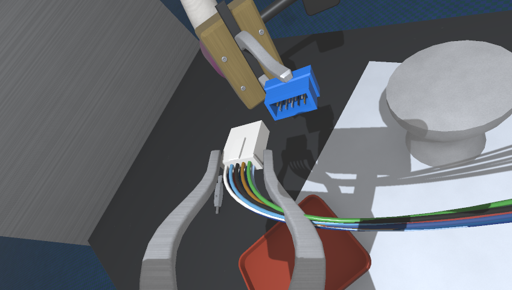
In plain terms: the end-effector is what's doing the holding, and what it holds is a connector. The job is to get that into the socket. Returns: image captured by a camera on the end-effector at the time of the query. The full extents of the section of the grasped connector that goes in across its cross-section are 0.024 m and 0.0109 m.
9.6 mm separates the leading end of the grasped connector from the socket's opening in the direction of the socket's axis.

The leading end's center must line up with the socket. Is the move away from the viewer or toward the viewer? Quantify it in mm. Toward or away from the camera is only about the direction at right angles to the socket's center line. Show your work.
Leading end at (250, 129), socket at (290, 106)
Gap along the axis ≈ 9.6 mm
Pushed straight in, it lands at (252, 119)
Its miss has a component of 19.9 px away from the viewer
Scale that way ≈ 1.13 px/mm
Offset = 19.9 / 1.13 = 17.6 mm
=> Toward, 17.6 mm
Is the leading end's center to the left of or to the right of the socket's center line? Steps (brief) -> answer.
Leading end at (250, 129), socket at (290, 106)
Gap along the axis ≈ 9.6 mm
Pushed straight in, it lands at (252, 119)
Its miss has a component of 34.9 px to the left
Scale that way ≈ 1.51 px/mm
Offset = 34.9 / 1.51 = 23.1 mm
=> Left
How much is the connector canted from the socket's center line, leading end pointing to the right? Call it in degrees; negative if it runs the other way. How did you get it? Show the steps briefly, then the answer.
Leading end at (250, 129)
20 mm back along its center line: (243, 153)
If it were straight, that would be at (244, 152)
The difference has a component of 1.3 px to the left
At about 1.62 px/mm, that's 1.3 / 1.62 = 0.8 mm
Its rear end leans asin(0.8 / 20) = 2° that way, so its leading end points to the right
=> 2
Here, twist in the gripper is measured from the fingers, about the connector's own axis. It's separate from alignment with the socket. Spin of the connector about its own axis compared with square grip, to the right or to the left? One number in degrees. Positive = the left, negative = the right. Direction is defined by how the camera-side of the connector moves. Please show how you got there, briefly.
Across its leading end, its midline runs from (235, 133) to (265, 125)
Square in the fingers, that would run from (232, 127) to (268, 132)
So it's rolled about 29° to the left
=> 29
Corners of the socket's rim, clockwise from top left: (269, 104), (306, 93), (312, 107), (276, 117)
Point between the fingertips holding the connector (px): (242, 153)
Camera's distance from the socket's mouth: 15.5 cm
